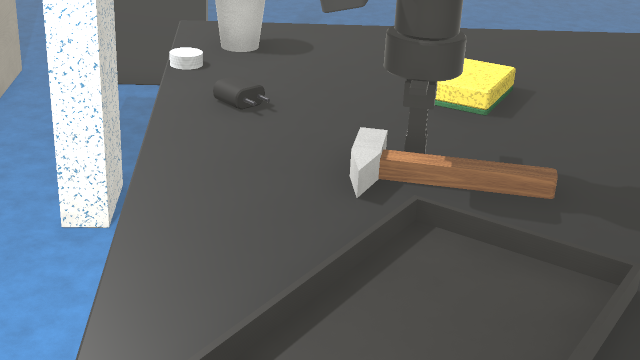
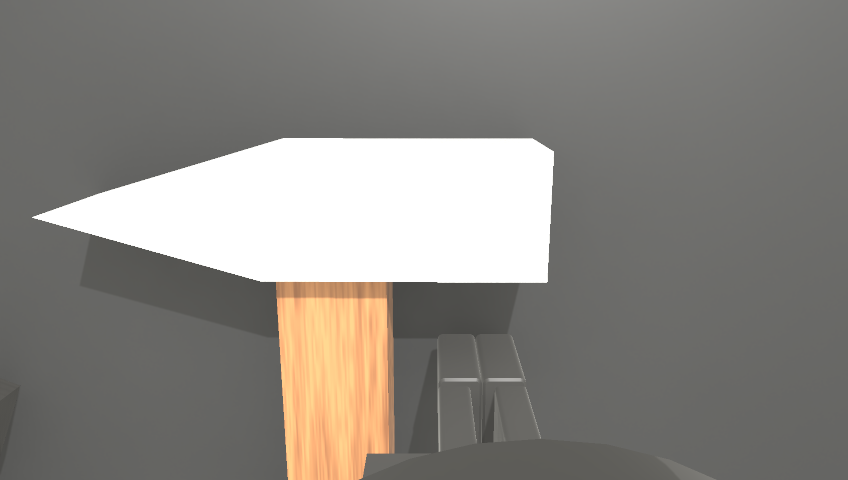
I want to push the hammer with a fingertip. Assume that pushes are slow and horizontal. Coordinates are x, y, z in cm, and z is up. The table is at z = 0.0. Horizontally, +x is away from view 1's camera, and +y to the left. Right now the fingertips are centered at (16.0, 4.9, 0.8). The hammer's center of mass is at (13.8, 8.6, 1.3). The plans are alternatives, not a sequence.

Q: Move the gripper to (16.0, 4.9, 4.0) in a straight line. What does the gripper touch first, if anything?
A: Nothing

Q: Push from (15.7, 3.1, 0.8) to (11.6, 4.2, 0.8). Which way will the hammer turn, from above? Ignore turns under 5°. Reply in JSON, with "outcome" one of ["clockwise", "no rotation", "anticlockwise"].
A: {"outcome": "clockwise"}

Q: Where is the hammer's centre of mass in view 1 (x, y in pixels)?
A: (376, 159)

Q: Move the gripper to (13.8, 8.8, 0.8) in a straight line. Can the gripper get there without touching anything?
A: No.

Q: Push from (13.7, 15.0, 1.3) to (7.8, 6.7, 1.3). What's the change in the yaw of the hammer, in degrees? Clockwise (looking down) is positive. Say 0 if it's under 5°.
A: -35

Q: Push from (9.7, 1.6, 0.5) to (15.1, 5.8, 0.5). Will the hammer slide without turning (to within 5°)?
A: No.

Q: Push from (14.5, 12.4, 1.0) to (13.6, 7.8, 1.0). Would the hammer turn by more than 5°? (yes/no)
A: no

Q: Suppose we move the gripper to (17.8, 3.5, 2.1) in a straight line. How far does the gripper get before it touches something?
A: All the way

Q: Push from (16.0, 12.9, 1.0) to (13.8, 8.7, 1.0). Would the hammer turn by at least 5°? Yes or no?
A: No
